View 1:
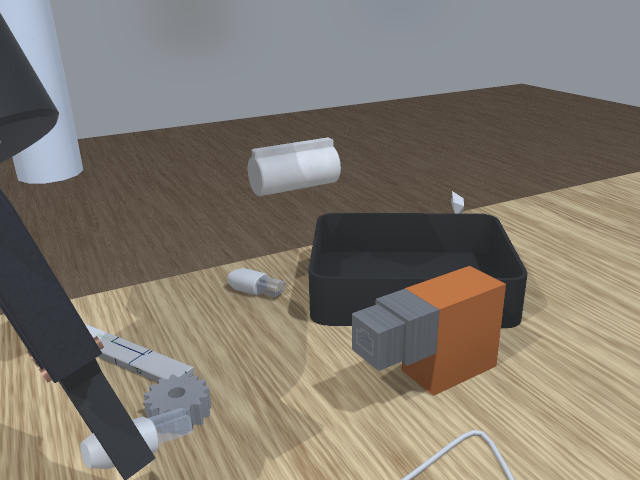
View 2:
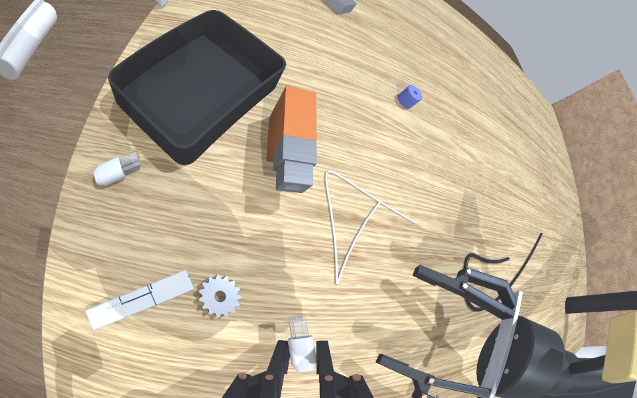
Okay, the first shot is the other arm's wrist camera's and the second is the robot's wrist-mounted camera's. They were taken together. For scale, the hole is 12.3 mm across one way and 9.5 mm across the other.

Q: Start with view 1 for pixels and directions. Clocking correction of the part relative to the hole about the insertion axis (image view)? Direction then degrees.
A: CW 23.6 deg
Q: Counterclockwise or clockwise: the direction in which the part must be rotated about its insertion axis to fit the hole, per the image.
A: clockwise
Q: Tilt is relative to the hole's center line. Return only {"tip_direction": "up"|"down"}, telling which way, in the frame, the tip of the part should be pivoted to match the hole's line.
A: {"tip_direction": "up"}
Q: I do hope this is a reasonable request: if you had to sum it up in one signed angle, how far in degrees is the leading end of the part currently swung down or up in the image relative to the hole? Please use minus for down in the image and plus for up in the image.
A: -3.2°
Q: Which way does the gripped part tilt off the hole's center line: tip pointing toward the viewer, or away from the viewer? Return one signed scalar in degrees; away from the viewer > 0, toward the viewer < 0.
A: 9.0
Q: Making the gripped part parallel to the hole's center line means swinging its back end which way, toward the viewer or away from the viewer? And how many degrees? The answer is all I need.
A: Away, 9.0°
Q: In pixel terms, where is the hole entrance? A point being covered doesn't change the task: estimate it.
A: (364,342)
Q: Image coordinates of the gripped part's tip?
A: (185,421)
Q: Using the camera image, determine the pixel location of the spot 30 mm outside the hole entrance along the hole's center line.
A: (310,362)
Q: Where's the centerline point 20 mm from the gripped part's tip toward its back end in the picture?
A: (137,437)
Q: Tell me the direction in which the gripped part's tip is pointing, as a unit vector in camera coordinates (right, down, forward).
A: [0.79, -0.13, 0.60]
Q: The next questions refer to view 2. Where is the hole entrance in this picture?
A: (293,188)
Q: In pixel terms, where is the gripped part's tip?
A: (297,316)
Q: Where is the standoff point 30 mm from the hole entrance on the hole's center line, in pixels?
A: (293,229)
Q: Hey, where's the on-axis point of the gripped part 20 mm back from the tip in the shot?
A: (301,344)
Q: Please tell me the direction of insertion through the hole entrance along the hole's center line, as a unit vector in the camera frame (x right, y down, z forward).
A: [-0.01, -0.96, 0.27]
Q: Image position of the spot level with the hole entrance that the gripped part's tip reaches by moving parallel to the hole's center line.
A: (296,189)
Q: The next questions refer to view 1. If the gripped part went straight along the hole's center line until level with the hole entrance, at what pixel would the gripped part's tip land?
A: (368,349)
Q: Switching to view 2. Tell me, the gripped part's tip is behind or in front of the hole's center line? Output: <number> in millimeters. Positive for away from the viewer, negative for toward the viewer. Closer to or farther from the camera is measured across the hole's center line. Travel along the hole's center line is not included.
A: 3.5
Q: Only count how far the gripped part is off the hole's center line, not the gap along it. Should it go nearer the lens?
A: Yes
